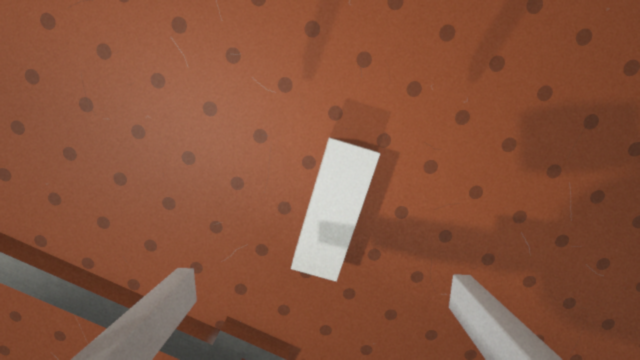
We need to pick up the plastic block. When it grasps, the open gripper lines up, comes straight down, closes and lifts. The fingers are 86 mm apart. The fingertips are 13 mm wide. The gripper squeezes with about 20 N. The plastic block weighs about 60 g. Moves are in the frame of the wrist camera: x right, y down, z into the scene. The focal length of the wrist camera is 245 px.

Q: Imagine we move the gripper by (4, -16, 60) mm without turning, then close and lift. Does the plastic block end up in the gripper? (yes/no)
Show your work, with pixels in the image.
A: Open fingertips: (255, 213) and (403, 216)
Their height above the table: 31 mm
Way in: clear.
Between the pads: nothing. They close 4 mm short of it.
Answer: no

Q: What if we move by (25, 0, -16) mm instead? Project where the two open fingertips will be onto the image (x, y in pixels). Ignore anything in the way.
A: (256, 310) and (575, 318)

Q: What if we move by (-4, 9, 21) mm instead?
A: (210, 285) and (414, 290)

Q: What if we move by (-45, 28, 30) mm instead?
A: (129, 319) and (316, 324)

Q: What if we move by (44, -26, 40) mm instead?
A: (323, 200) and (496, 203)

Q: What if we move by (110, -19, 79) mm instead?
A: (421, 205) and (553, 208)

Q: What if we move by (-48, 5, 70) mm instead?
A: (175, 244) and (312, 247)
